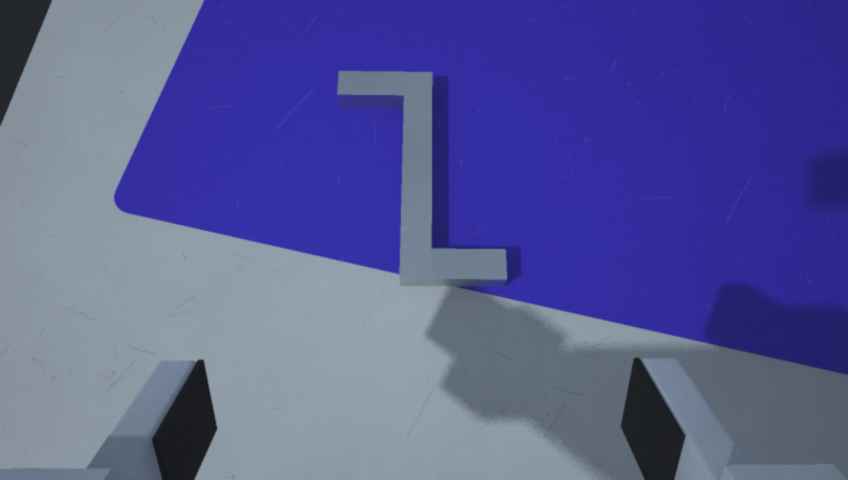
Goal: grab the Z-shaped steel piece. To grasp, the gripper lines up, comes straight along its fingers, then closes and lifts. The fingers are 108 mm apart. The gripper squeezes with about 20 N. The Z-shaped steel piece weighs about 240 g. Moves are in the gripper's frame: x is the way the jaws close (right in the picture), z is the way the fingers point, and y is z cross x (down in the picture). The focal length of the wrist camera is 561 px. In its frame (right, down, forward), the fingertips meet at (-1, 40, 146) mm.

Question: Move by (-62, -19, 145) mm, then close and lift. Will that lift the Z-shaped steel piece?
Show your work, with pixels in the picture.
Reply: Open fingertips: (177, 160) and (402, 160)
Their height above the table: 12 mm
Way in: a finger hits the Z-shaped steel piece at (403, 188).
Answer: No

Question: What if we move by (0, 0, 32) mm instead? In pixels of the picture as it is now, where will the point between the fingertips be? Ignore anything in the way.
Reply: (419, 325)

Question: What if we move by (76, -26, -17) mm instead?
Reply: (775, 347)

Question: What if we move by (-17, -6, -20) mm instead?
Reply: (341, 432)

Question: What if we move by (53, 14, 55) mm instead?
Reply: (566, 323)
